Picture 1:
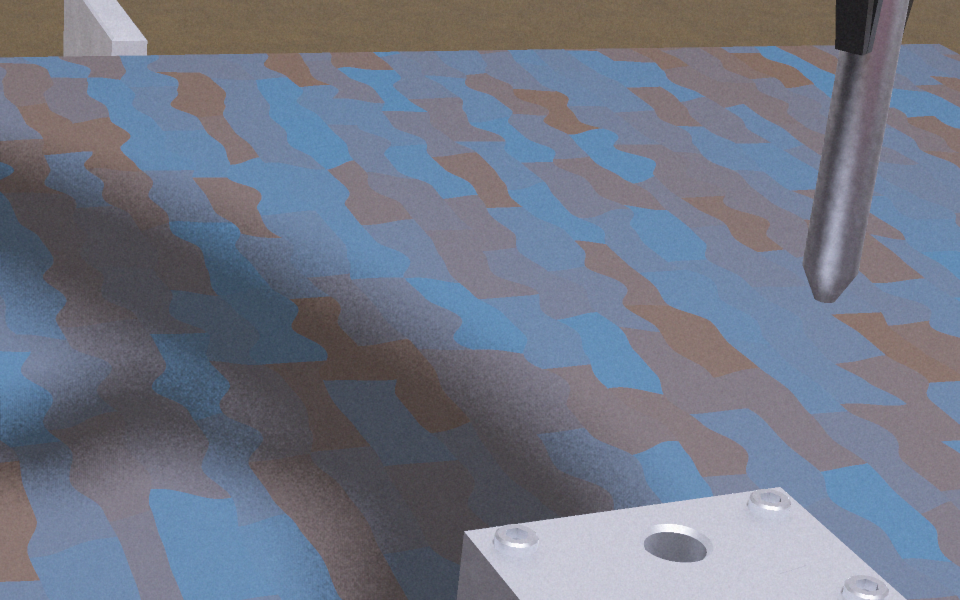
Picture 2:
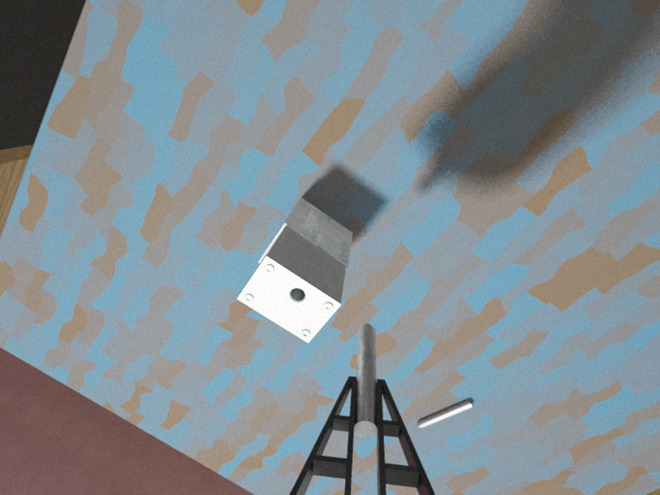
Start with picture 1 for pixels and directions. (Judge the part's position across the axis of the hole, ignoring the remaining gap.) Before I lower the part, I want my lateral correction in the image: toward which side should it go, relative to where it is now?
The left.

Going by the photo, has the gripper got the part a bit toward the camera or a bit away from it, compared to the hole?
A bit away from the camera, 39.3 mm.
